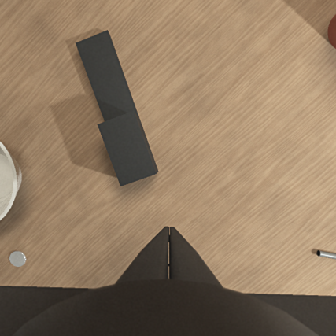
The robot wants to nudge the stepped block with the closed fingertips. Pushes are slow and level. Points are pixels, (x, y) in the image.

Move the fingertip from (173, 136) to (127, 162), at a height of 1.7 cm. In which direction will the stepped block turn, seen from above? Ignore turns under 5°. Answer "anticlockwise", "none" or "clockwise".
clockwise
